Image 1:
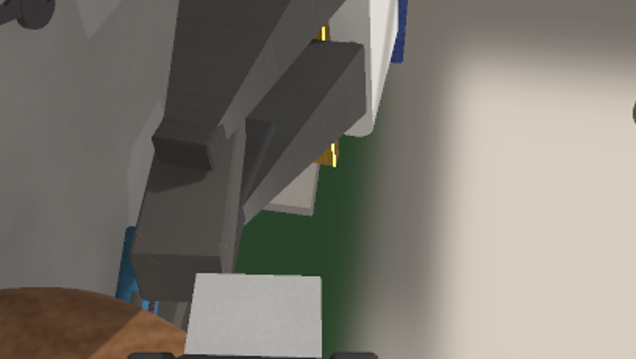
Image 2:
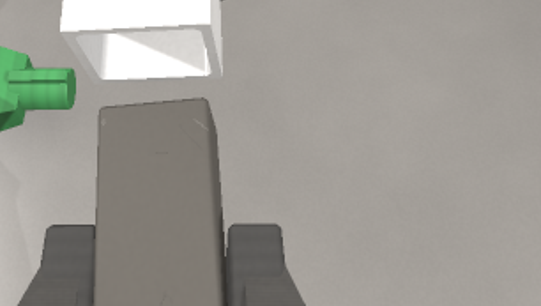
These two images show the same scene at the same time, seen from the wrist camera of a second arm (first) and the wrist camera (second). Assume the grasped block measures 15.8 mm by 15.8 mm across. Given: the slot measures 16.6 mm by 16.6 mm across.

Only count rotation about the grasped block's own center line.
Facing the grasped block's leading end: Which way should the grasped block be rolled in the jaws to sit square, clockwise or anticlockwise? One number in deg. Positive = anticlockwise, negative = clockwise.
6
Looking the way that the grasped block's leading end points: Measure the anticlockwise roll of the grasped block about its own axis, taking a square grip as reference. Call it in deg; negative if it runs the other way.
6
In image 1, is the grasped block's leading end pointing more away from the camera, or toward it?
Toward
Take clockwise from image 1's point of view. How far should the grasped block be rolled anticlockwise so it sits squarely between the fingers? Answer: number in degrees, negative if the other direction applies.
6
